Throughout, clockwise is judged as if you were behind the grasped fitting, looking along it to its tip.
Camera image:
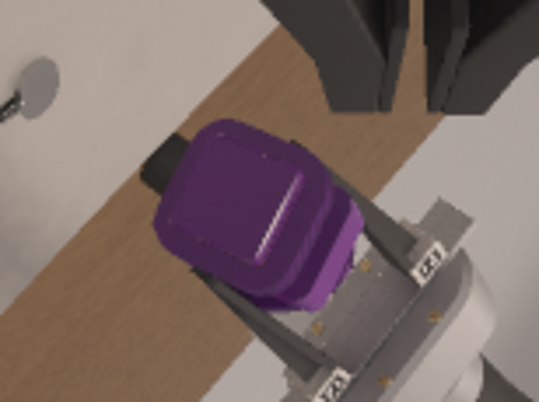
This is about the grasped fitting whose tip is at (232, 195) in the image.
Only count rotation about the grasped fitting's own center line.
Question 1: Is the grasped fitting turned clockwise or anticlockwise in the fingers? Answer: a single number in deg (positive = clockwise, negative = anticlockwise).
12
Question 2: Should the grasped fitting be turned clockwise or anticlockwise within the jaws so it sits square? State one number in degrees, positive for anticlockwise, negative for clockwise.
12
